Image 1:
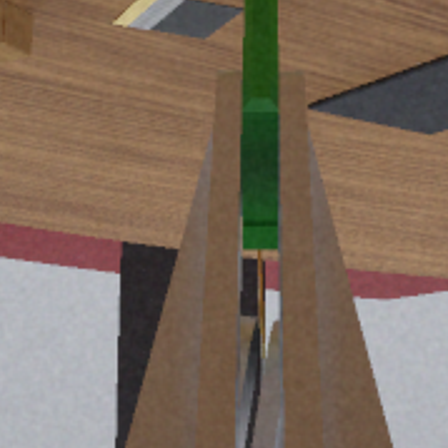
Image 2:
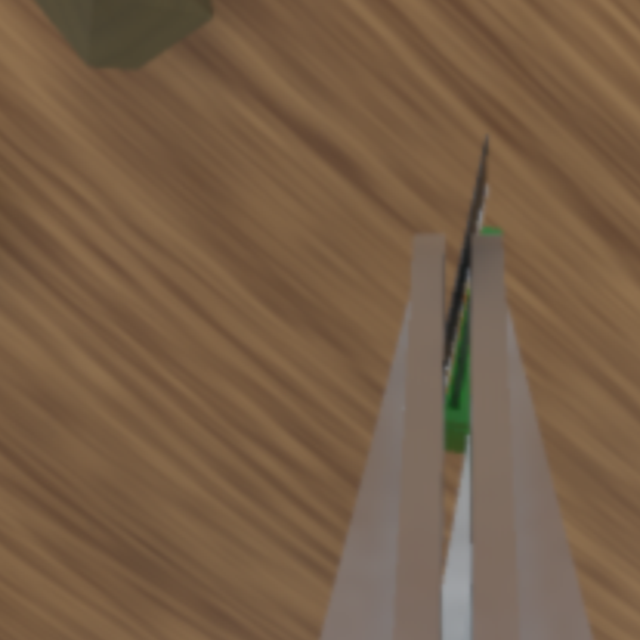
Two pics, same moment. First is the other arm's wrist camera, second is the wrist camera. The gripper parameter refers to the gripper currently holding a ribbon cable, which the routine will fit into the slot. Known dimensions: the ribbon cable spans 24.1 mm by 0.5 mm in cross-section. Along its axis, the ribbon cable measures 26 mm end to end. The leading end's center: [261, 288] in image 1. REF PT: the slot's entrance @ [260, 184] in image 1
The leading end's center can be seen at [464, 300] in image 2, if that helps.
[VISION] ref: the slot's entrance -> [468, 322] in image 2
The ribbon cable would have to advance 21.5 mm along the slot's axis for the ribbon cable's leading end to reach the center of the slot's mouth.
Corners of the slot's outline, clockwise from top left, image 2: [478, 238], [487, 239], [458, 408], [449, 406]
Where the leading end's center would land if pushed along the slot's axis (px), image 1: [261, 197]
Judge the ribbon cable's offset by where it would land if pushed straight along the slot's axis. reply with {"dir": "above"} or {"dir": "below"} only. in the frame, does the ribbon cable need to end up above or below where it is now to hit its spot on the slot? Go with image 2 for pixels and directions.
{"dir": "above"}
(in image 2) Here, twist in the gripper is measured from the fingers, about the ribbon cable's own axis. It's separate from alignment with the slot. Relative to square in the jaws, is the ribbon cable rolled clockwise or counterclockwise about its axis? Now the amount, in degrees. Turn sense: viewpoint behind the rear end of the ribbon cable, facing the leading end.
Clockwise, 11°
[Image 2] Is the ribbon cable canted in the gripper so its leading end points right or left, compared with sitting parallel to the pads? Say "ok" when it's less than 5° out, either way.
ok
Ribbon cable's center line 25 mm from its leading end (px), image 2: [465, 238]
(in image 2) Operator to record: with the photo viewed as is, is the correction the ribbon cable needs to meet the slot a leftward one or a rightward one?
Rightward
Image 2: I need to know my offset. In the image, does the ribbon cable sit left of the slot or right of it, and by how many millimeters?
Left of it, 1 mm
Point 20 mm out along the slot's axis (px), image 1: [259, 269]
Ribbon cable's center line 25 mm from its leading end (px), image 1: [260, 376]
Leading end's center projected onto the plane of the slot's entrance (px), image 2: [463, 342]
